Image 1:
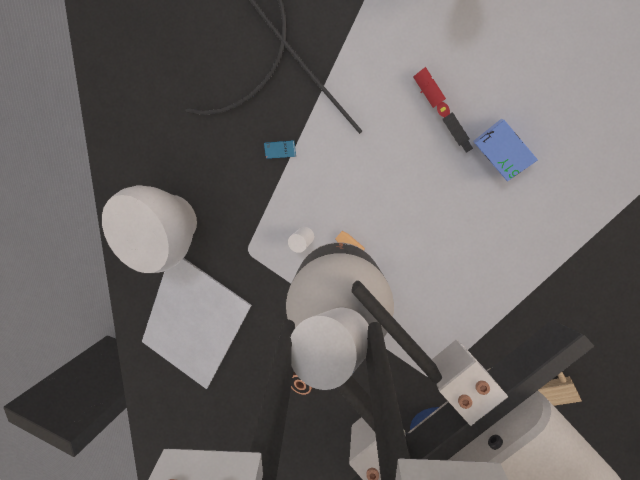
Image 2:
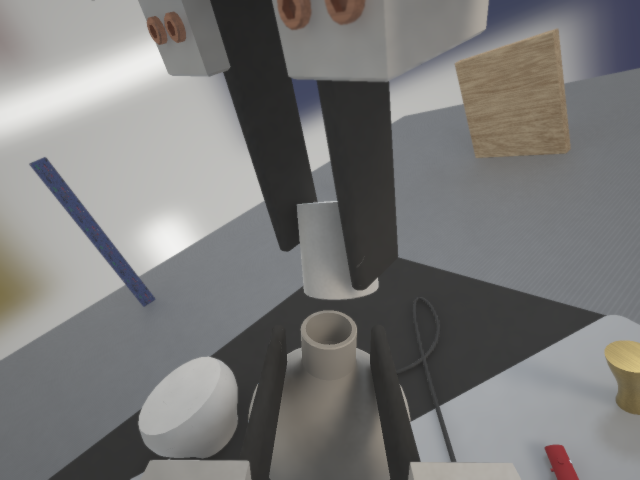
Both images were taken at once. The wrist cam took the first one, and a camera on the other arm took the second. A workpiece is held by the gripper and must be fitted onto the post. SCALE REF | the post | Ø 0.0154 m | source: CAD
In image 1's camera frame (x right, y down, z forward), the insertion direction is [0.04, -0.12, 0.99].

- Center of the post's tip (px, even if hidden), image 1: (341, 336)
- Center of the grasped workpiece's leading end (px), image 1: (343, 337)
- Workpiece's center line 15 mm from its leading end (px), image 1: (330, 346)
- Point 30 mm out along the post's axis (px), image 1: (343, 379)
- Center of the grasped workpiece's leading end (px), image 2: (340, 288)
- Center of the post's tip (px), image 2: (328, 327)
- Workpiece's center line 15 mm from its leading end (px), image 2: (337, 232)
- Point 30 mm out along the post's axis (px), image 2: (328, 228)
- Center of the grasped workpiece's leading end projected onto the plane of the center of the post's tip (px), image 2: (340, 320)
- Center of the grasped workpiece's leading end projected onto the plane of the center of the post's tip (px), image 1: (342, 325)

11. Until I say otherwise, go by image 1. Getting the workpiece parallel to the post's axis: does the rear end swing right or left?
Right

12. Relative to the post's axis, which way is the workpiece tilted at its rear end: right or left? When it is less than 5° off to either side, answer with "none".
Left

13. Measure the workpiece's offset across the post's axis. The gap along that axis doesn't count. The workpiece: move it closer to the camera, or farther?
Farther

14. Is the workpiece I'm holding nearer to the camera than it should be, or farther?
It's nearer than it should be.

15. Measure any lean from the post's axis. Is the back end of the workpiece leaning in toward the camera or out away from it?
toward

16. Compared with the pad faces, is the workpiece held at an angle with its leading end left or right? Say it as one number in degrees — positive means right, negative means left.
+16.8
